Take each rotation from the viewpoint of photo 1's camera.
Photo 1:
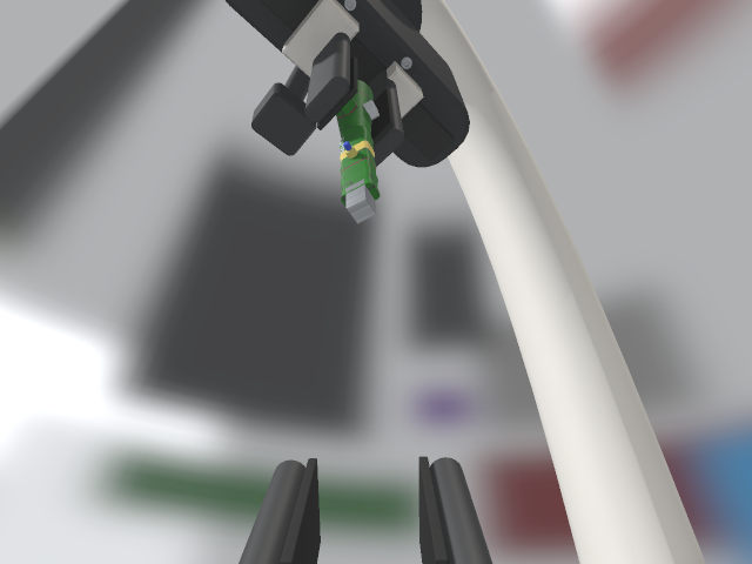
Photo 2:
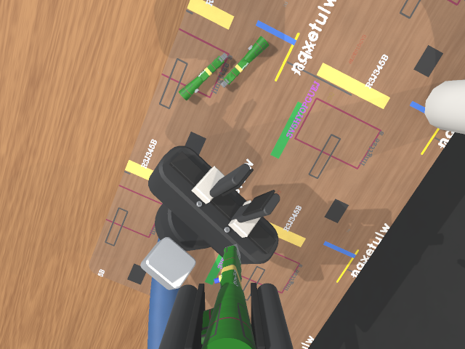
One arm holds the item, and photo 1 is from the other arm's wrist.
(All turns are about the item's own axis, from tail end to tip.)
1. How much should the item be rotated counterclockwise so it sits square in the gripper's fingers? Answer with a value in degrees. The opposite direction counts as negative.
17
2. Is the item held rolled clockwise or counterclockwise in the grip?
clockwise
